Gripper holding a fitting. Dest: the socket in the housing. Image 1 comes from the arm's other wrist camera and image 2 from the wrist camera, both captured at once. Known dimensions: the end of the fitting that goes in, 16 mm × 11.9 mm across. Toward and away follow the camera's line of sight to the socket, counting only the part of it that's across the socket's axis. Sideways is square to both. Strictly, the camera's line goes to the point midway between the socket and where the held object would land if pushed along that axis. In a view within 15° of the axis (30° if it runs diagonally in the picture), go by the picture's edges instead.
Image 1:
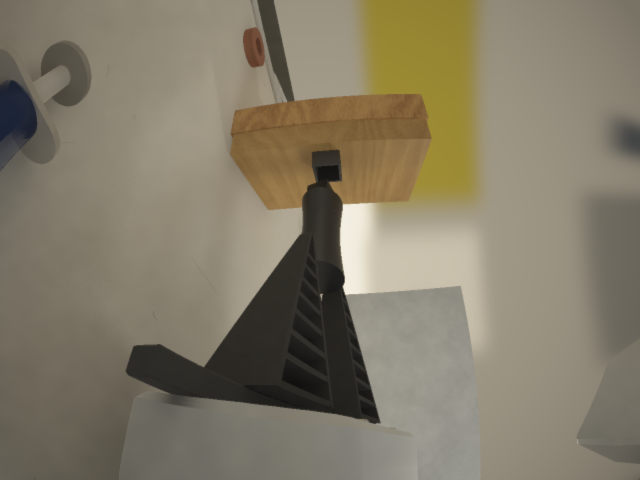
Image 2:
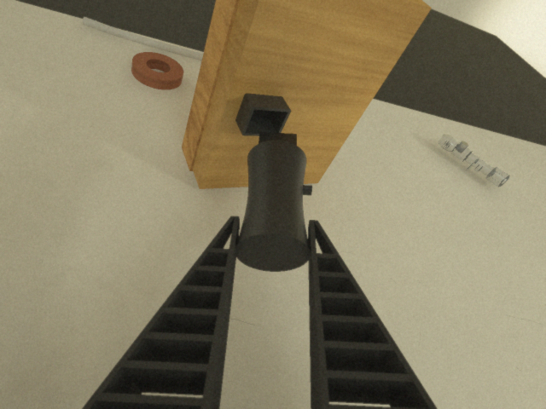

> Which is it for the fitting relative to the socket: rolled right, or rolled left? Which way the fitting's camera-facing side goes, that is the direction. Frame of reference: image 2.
Left
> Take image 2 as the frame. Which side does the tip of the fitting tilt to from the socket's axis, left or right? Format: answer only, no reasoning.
Right
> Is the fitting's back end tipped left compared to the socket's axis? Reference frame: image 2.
Yes
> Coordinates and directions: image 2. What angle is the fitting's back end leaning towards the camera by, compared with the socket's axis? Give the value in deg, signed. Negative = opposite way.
17.3
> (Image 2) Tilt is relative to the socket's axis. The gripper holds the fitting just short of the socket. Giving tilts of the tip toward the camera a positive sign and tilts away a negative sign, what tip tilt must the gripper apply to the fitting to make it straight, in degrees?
+17.3°
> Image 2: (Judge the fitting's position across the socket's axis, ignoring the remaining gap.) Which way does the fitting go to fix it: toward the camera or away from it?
Toward the camera, 4 mm.
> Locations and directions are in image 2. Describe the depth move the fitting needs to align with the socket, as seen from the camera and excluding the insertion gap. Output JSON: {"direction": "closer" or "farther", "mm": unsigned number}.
{"direction": "closer", "mm": 4}
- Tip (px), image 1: [323, 191]
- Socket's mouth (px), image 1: [327, 173]
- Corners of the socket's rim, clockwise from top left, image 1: [314, 166], [338, 164], [339, 180], [318, 182]
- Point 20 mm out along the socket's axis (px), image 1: [329, 205]
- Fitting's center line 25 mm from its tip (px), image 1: [321, 222]
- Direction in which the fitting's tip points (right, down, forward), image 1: [0.04, -0.73, 0.68]
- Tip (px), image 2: [277, 143]
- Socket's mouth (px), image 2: [266, 122]
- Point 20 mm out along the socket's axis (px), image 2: [283, 153]
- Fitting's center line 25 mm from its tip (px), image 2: [275, 182]
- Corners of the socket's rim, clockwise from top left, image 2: [254, 109], [288, 111], [277, 134], [244, 133]
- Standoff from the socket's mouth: 10 mm
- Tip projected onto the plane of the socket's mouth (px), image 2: [269, 128]
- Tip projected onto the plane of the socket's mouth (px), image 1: [322, 176]
